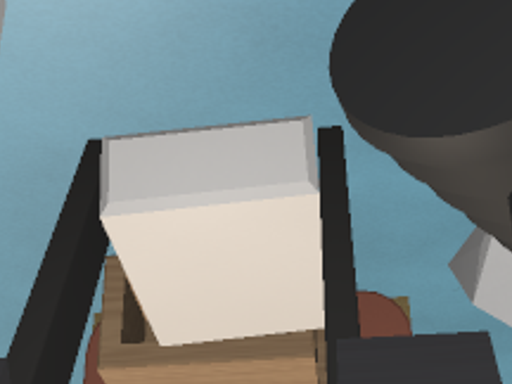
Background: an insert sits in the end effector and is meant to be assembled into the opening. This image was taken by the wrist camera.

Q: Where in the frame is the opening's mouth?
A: (207, 304)
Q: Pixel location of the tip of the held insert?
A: (244, 305)
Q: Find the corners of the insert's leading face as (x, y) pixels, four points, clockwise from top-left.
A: (168, 288), (317, 272), (322, 322), (169, 340)
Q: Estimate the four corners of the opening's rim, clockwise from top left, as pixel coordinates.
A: (125, 274), (290, 265), (292, 334), (120, 344)
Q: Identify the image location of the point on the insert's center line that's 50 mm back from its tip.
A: (209, 168)
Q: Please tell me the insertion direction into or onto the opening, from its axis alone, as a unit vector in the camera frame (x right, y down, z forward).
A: [0.01, 0.61, 0.79]
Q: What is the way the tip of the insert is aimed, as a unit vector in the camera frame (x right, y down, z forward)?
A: [0.02, 0.62, 0.79]
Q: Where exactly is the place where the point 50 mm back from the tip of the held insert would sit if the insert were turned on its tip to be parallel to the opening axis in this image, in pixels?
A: (213, 169)
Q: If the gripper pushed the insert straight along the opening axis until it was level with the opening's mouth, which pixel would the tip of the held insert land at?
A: (244, 306)
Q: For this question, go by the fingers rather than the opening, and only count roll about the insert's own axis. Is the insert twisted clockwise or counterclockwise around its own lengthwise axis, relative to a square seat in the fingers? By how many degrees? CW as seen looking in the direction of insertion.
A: Counterclockwise, 3 deg
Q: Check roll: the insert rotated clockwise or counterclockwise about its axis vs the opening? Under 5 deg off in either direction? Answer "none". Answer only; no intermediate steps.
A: none
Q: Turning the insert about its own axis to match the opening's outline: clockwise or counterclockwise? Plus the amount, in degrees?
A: Clockwise, 3 deg
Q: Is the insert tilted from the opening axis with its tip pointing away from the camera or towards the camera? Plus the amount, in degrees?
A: 0 deg
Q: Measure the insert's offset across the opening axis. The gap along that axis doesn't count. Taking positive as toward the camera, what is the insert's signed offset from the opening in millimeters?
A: +2.2 mm
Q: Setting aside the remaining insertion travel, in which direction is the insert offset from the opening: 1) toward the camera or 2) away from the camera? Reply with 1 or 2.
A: 1
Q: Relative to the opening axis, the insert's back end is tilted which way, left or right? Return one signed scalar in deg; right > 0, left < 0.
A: 0
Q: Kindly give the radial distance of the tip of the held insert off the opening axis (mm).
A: 6.0 mm
